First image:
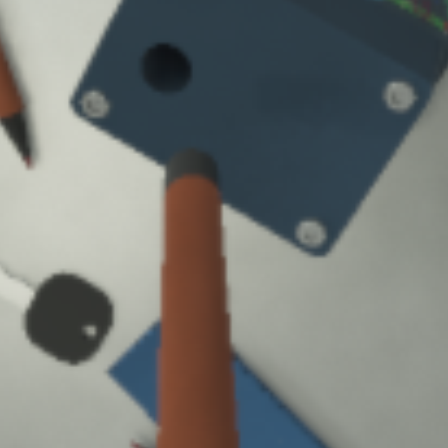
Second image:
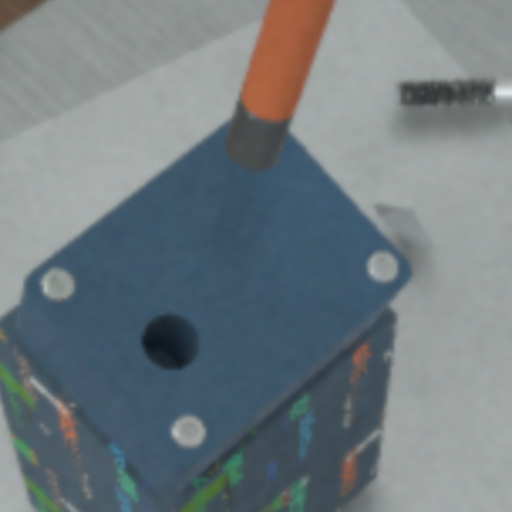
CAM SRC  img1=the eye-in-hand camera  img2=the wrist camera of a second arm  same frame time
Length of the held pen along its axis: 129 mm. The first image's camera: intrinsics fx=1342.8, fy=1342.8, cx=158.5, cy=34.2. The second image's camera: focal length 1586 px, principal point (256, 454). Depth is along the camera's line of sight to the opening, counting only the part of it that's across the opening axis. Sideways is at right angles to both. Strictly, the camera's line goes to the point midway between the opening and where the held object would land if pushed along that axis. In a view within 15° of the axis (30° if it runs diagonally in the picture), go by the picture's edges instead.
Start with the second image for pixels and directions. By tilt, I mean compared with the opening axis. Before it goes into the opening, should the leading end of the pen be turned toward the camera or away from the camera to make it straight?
away
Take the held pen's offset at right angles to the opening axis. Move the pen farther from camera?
No
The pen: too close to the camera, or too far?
Too far
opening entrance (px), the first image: (165, 68)
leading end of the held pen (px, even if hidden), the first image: (191, 171)
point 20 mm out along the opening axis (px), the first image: (136, 106)
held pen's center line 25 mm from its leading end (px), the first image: (193, 234)
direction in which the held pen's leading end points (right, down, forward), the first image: [0.01, -0.29, 0.96]
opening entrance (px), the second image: (170, 341)
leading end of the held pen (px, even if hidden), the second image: (250, 153)
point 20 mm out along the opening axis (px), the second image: (189, 305)
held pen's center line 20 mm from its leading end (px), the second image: (280, 65)
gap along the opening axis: 45.8 mm
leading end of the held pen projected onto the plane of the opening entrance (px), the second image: (200, 257)
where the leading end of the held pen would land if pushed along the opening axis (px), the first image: (252, 74)
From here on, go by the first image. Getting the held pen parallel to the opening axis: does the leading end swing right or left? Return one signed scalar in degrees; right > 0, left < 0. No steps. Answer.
16
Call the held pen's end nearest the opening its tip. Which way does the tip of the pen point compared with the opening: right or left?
Left
